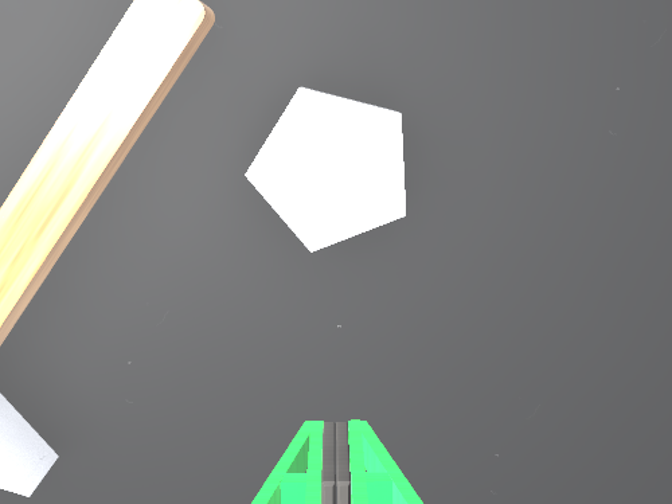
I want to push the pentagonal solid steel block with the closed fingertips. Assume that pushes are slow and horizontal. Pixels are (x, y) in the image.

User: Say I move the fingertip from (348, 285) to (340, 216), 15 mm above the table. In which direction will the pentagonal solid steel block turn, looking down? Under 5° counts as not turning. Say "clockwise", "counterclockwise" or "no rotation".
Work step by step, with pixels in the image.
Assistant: In the image, it goes mostly up.
The center of mass is at (332, 166).
The push's line passes through the center of mass.
Pushing up, through the center of mass, slides it with almost no turn.
Answer: no rotation
